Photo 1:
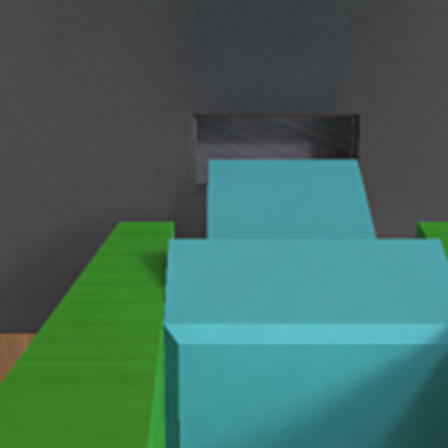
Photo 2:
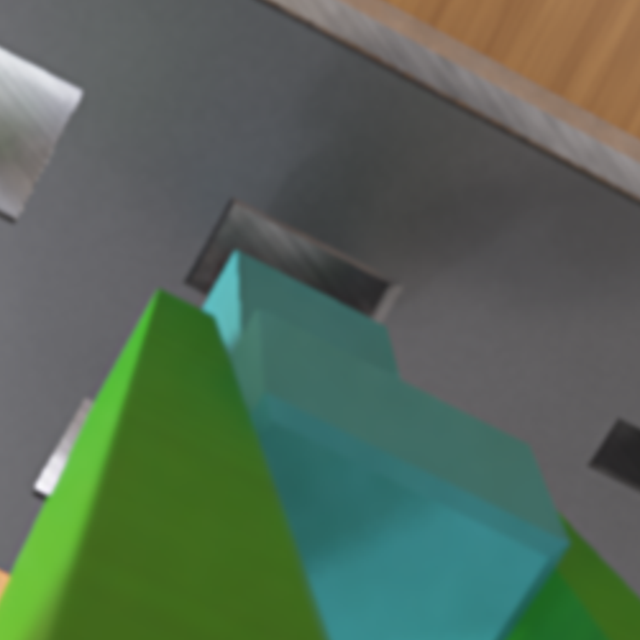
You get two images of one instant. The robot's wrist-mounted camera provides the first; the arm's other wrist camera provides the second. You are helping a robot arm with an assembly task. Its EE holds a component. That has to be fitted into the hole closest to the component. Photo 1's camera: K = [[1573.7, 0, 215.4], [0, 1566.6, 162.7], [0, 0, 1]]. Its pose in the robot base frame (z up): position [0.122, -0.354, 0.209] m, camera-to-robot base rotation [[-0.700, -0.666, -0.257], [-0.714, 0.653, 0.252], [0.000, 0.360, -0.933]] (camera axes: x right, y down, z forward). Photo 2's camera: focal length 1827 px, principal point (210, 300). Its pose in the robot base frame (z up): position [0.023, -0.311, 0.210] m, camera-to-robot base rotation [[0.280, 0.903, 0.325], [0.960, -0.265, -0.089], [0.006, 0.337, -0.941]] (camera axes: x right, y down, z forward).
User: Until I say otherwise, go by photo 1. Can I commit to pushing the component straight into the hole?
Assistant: Yes. It's lined up and straight, so push it straight in.
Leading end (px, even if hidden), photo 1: (281, 185)
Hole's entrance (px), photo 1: (274, 155)
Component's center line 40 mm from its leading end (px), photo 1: (304, 384)
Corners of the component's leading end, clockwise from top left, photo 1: (216, 164), (348, 163), (346, 206), (216, 207)
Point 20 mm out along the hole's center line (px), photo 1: (281, 232)
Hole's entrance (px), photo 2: (293, 284)
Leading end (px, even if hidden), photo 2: (293, 315)
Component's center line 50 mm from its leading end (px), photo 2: (332, 608)
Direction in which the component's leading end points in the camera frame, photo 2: [0.00, -0.34, 0.94]
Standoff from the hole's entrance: 8.5 mm
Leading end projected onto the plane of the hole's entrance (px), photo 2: (289, 282)
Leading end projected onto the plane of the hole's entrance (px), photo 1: (278, 154)

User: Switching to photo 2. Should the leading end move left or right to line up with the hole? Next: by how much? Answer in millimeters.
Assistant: Right, 0.4 mm
